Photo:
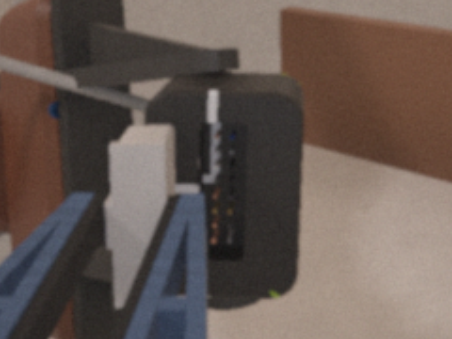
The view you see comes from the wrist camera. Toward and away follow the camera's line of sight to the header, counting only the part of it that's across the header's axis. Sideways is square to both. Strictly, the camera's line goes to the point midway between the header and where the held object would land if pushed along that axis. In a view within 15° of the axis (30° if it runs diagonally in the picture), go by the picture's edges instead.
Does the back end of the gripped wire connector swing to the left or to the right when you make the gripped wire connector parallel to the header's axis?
Left
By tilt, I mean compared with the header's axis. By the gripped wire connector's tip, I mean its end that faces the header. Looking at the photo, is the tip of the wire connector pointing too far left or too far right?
It's pointing too far left.
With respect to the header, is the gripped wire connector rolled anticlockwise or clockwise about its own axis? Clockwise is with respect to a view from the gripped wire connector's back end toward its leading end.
Anticlockwise
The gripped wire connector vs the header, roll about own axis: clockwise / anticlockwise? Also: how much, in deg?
Anticlockwise, 2 degrees
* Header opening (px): (222, 192)
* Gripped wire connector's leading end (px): (152, 194)
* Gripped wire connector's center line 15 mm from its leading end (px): (140, 224)
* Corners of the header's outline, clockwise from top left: (200, 121), (247, 123), (243, 261), (196, 260)
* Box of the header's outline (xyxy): [196, 121, 247, 261]
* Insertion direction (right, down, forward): [-0.04, -0.10, 0.99]
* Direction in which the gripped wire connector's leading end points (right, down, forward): [-0.11, -0.10, 0.99]
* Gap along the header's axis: 1.4 mm
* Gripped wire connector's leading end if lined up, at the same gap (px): (221, 194)
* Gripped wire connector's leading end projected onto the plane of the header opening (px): (154, 191)
